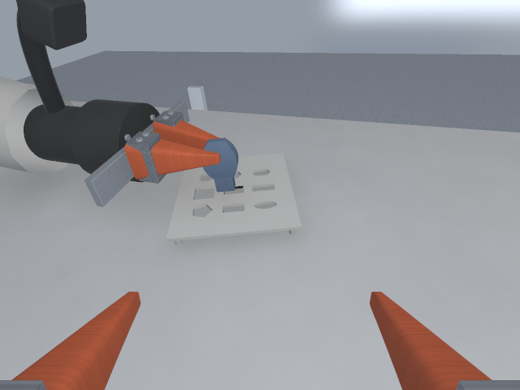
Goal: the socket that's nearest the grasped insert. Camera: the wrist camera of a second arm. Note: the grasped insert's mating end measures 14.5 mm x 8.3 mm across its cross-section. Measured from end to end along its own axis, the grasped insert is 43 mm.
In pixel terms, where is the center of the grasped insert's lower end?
(226, 188)
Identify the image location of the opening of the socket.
(233, 190)
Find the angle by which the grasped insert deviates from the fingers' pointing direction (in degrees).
85
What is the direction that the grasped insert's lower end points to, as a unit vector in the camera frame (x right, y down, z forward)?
[0.11, 0.83, 0.55]
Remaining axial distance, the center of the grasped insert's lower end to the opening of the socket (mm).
1.6 mm
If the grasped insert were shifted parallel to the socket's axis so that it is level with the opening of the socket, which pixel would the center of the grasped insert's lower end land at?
(226, 190)
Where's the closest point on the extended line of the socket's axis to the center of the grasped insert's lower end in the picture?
(233, 188)
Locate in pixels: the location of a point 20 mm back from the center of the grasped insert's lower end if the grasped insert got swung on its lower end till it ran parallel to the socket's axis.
(223, 168)
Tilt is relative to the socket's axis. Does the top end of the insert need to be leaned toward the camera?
Yes
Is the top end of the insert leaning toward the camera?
No
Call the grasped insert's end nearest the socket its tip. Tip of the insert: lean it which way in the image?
Left
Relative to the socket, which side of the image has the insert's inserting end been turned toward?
Right
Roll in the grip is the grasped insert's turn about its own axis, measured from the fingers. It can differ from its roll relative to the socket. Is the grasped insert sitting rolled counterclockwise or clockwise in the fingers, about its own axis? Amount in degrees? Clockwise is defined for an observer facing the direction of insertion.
15° counterclockwise
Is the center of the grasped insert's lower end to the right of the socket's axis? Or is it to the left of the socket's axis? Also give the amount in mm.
5.7 mm left
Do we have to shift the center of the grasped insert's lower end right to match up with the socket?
Yes
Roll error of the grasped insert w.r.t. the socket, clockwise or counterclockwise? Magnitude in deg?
4° clockwise
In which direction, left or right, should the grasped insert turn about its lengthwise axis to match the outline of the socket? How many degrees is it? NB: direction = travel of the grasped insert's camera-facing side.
4° right
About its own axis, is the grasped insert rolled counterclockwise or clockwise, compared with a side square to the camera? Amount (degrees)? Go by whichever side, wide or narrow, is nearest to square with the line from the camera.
13° clockwise
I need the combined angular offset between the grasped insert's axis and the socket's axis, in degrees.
4
